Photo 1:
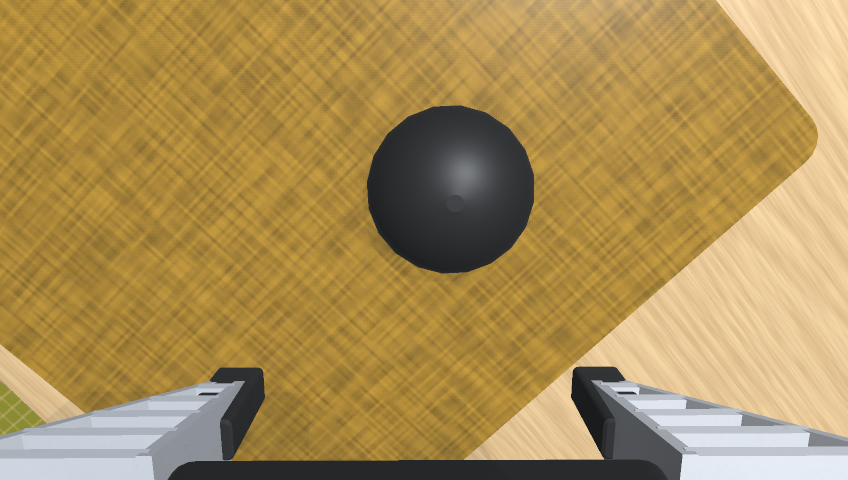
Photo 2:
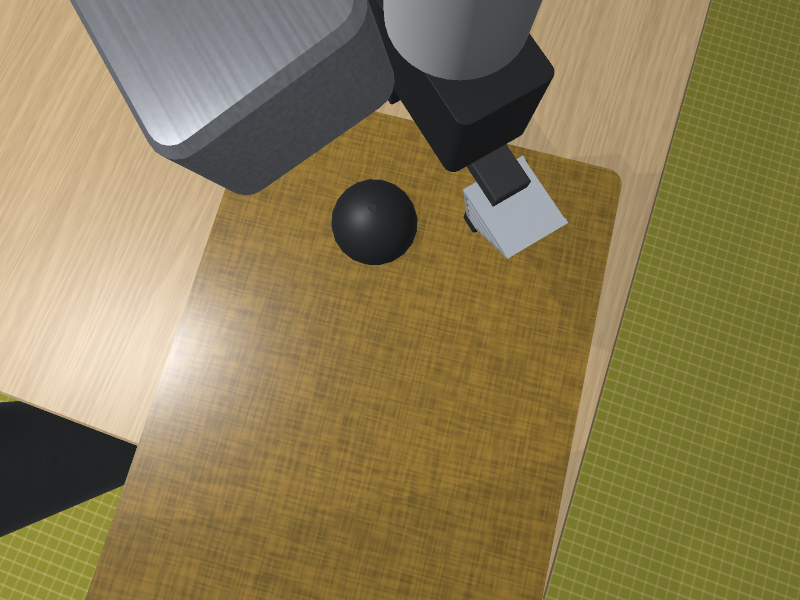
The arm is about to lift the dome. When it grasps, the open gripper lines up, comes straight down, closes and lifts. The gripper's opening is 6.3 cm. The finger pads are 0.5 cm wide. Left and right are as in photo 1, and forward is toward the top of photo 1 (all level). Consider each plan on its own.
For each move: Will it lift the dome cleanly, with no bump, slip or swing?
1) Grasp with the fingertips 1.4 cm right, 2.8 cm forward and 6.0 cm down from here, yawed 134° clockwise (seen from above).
No
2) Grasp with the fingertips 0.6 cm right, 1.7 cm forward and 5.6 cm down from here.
No
